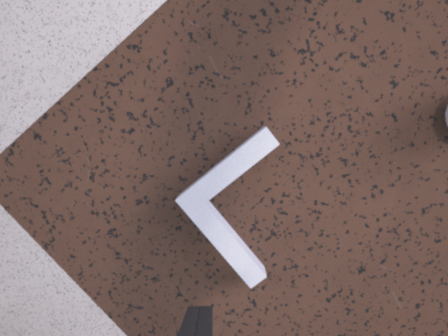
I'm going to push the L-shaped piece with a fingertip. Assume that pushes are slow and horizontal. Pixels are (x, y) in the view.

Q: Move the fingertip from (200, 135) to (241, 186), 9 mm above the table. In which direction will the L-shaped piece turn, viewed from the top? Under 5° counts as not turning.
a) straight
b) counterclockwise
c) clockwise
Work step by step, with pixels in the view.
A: In the view, it goes mostly down.
The center of mass is at (227, 205).
The push's line passes right of the center of mass.
Pushing down, right of the center of mass, turns it clockwise.
Answer: c
